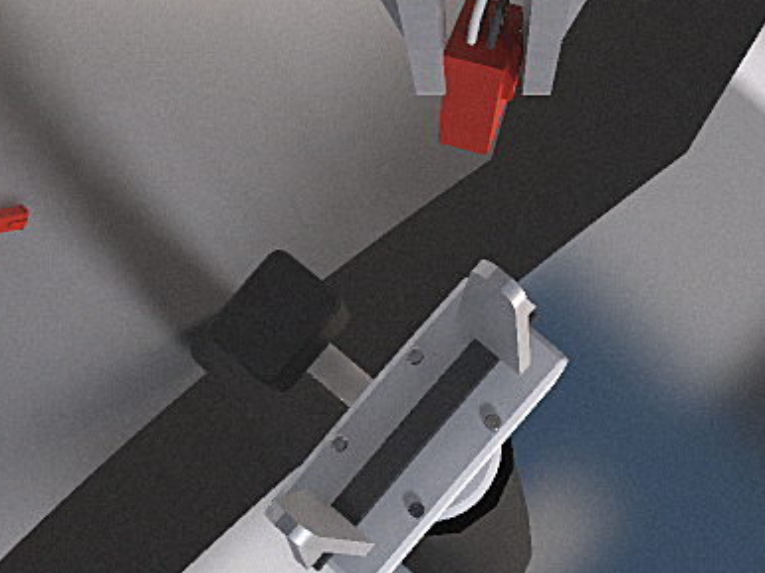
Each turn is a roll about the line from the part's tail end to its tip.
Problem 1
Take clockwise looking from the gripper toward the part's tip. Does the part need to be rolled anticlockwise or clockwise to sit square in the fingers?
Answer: anticlockwise

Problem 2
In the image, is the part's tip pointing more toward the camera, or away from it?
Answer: away
